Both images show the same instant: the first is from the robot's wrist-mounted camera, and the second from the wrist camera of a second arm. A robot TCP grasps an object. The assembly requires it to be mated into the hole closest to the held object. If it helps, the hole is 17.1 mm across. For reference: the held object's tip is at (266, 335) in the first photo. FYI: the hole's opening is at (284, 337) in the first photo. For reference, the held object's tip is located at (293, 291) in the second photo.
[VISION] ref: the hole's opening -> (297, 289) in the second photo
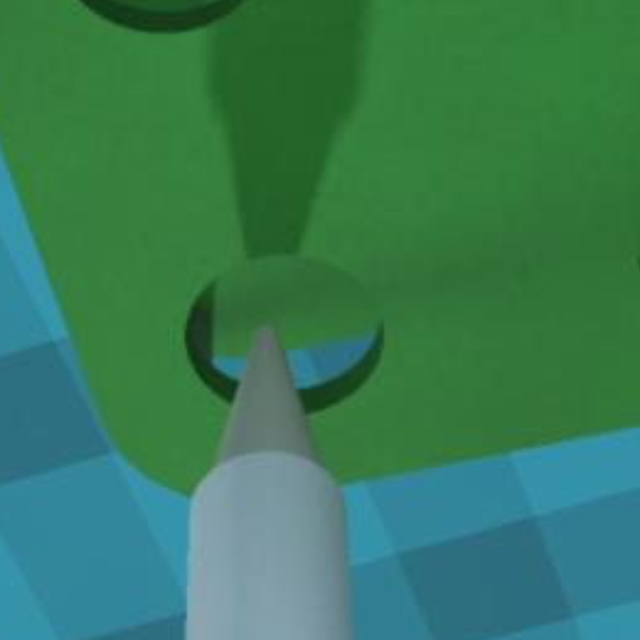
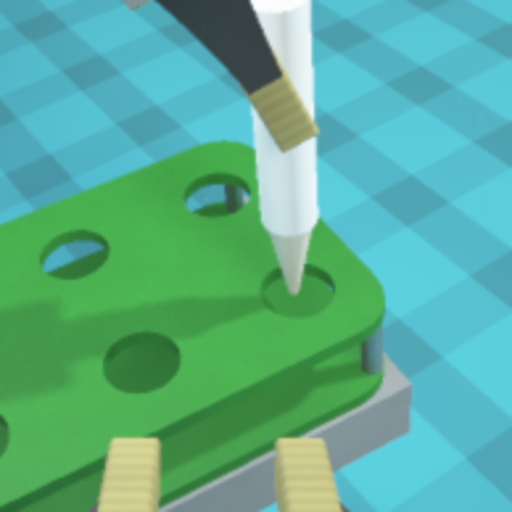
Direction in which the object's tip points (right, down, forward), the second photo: [0.10, 0.77, 0.63]
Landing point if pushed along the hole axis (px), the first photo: (266, 325)
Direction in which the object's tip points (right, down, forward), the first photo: [0.00, -0.53, 0.85]
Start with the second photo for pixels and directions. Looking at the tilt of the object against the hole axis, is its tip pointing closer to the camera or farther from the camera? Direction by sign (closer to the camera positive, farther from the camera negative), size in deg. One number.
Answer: 0
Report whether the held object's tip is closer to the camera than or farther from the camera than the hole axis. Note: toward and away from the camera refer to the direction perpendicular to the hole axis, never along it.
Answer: Closer
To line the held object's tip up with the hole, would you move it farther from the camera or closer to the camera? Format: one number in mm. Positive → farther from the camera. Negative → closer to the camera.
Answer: 1.8
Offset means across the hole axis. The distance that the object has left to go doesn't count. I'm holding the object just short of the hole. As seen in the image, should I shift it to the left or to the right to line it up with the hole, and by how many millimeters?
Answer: To the right, 0.9 mm
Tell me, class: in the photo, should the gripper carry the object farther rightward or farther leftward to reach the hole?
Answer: It should carry it farther rightward.
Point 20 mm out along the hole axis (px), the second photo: (293, 225)
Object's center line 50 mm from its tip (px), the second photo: (283, 113)
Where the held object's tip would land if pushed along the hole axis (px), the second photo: (294, 296)
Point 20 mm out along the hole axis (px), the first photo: (288, 489)
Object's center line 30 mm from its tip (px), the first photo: (269, 578)
